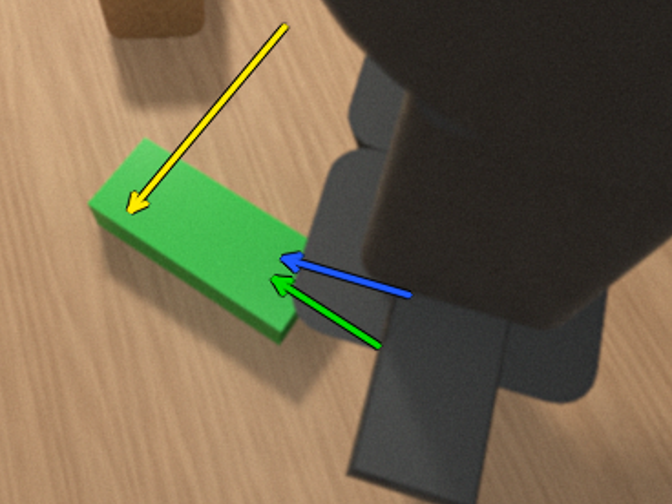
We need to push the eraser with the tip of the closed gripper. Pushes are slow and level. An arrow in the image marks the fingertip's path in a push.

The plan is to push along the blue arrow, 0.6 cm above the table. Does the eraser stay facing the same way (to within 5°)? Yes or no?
Yes
